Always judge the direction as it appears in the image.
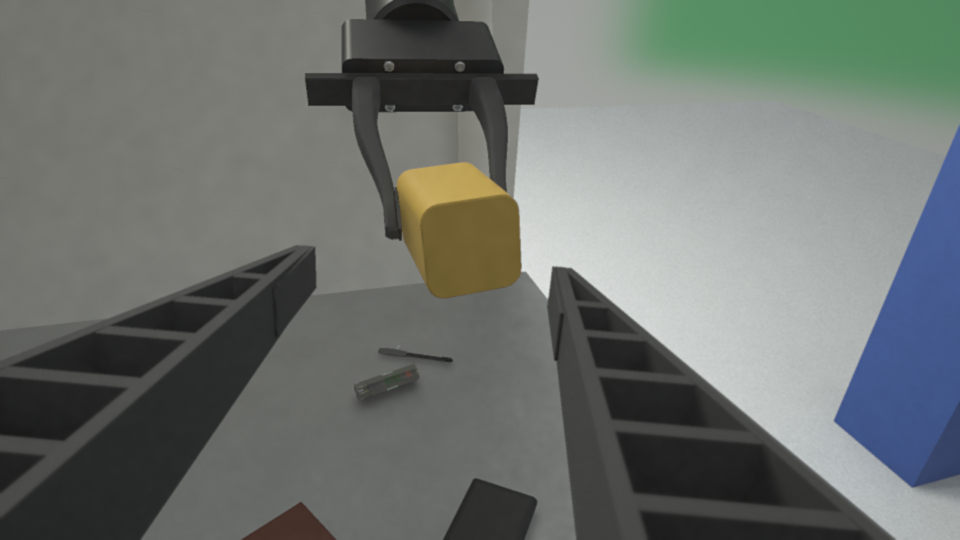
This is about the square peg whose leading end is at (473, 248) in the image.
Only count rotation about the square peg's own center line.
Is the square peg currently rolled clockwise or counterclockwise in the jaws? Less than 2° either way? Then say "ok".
Counterclockwise
